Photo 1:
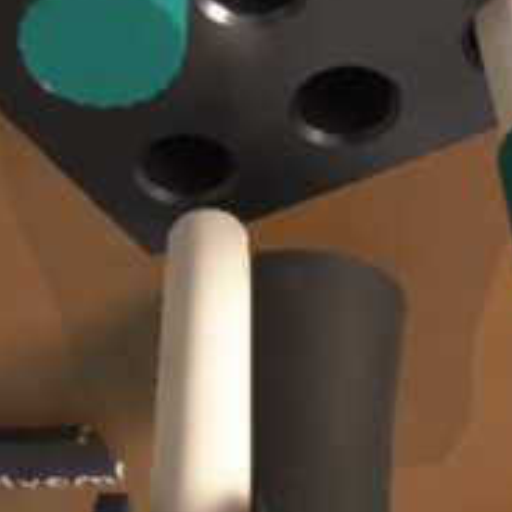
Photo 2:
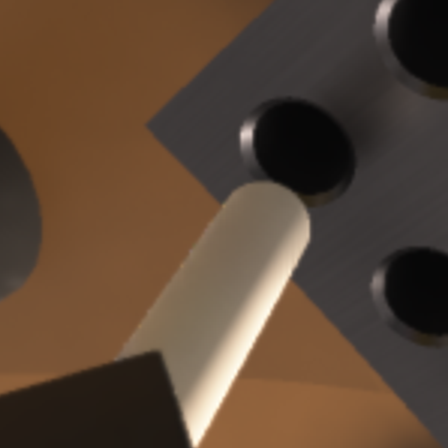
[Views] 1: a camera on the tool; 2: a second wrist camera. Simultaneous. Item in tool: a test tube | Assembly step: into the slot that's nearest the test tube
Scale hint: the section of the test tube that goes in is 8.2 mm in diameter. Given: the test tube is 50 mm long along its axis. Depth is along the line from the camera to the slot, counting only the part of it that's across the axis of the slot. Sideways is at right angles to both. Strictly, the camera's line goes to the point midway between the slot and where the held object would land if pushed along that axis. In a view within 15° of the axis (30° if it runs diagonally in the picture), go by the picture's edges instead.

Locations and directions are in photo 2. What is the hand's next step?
Swing the test tube's tail end 3 degrees left and 4 degrees farther from the camera, pivoting on its tip. Shift the test tube 1.7 mm left and 1.8 mm closer to the camera. Then guide it straight in.
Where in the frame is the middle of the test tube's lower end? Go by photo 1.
(208, 234)
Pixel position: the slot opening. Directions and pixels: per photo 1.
(186, 171)
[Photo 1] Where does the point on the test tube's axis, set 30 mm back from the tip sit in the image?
(200, 488)
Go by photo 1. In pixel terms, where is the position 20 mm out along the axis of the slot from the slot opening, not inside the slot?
(179, 325)
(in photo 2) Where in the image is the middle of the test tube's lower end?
(269, 217)
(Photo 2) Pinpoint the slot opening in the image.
(297, 153)
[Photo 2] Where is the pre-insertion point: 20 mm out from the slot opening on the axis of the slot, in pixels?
(213, 256)
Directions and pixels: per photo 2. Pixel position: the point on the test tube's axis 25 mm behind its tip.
(171, 375)
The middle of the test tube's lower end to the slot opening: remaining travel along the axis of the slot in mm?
8.5 mm
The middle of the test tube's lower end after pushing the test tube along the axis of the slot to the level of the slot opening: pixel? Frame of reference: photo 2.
(301, 176)
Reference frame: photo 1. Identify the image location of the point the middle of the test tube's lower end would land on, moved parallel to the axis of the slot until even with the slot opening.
(209, 172)
